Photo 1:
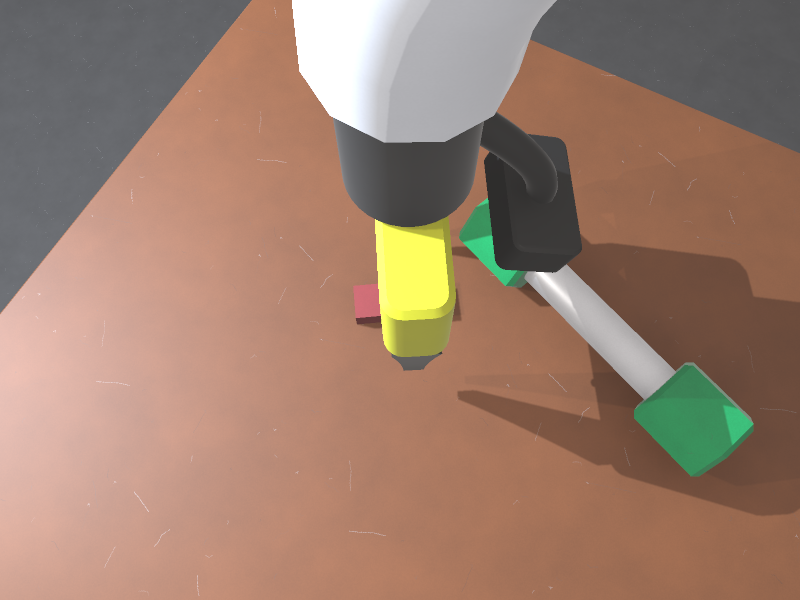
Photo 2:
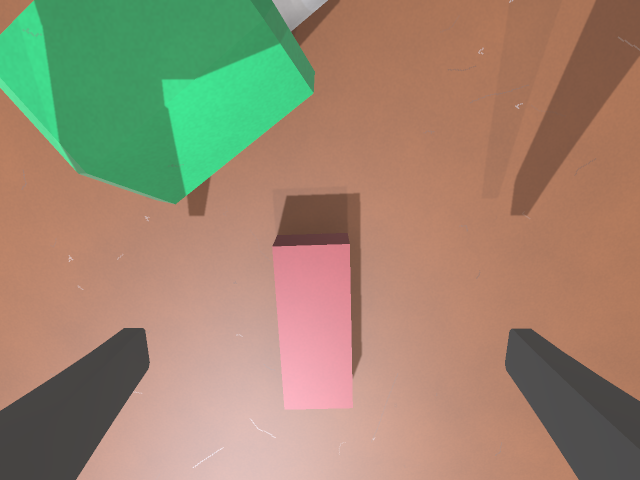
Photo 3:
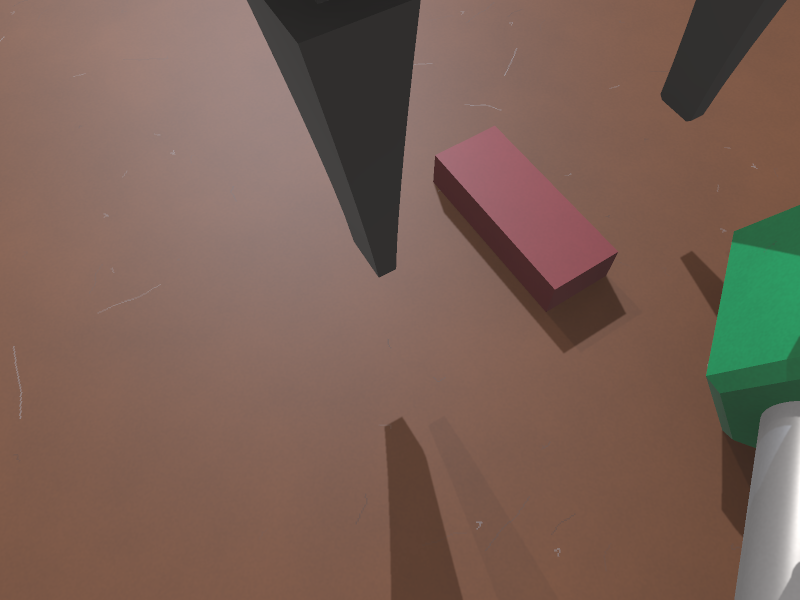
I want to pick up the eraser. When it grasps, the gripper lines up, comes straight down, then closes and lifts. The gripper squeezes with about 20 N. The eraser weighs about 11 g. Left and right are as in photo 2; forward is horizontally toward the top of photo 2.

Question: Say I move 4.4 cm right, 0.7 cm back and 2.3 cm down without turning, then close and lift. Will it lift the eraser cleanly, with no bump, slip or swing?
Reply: No

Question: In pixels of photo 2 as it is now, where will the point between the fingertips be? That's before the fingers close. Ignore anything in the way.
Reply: (470, 328)

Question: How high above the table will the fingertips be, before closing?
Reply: 0.7 cm

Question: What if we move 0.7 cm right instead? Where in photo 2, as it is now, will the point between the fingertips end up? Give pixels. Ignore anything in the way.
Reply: (355, 347)

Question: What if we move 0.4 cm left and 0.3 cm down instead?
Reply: (310, 340)

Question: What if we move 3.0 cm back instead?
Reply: (325, 444)

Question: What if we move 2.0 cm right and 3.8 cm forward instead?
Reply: (415, 196)
